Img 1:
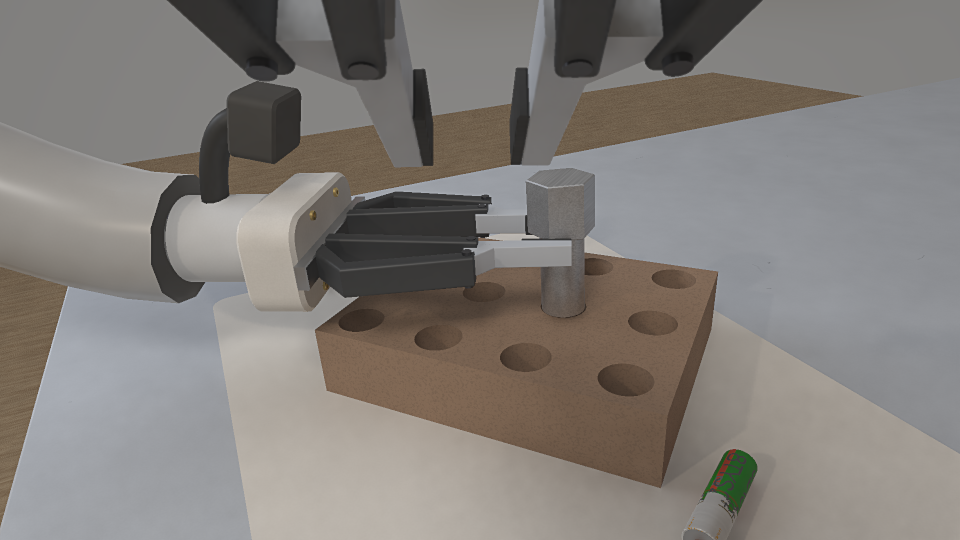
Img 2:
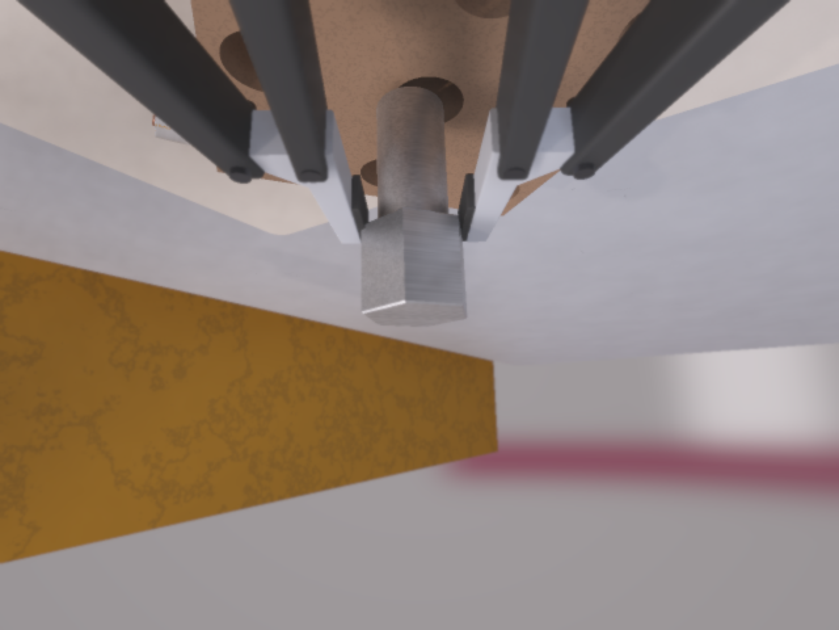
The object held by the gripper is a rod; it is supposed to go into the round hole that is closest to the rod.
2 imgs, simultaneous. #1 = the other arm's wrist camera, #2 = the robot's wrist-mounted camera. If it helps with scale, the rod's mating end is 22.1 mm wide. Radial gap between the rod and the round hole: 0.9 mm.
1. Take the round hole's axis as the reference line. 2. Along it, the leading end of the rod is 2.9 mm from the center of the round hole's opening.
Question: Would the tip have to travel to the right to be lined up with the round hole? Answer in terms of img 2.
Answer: yes

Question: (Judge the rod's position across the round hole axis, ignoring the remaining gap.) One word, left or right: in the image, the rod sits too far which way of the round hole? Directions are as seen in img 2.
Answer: left

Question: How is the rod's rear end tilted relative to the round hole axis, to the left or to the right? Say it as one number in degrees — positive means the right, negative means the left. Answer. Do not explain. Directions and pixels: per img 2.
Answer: 1

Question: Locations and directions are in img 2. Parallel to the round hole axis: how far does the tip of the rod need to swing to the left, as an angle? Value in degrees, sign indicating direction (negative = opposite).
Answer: -1
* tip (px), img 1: (563, 306)
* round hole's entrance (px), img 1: (563, 306)
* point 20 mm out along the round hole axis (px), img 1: (563, 272)
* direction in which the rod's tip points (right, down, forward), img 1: [0.07, 0.91, 0.42]
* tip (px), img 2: (409, 111)
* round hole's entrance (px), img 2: (427, 103)
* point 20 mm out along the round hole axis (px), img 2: (428, 157)
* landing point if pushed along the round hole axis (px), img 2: (409, 103)
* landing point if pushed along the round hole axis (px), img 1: (563, 311)

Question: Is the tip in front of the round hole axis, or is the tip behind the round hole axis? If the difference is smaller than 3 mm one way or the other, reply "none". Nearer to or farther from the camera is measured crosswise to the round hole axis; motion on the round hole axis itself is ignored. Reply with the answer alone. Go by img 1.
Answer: in front

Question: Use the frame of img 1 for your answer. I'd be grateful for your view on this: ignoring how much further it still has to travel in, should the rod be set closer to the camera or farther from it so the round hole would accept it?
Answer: farther
